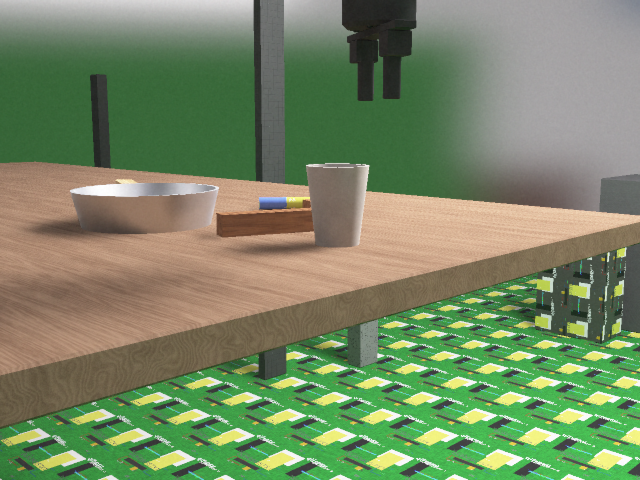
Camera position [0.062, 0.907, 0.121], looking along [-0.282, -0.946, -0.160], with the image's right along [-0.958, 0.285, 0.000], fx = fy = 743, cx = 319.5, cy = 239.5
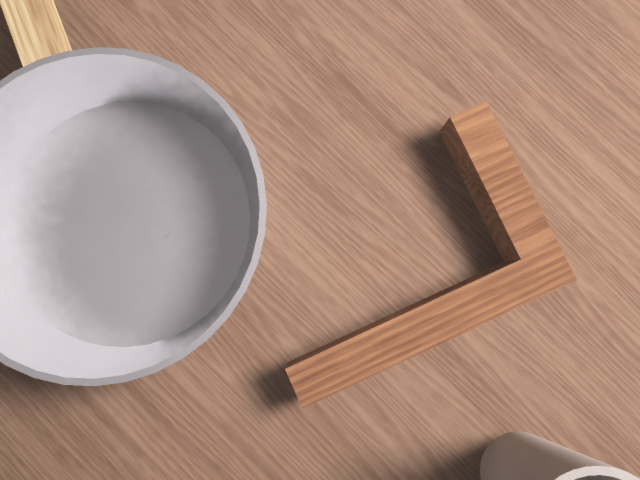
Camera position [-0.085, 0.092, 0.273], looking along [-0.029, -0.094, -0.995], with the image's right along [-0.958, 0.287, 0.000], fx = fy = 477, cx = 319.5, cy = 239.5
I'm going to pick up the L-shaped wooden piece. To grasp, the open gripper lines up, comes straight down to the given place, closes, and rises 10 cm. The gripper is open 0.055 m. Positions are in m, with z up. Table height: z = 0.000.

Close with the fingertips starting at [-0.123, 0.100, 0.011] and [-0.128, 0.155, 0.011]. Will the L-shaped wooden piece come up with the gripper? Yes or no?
Yes
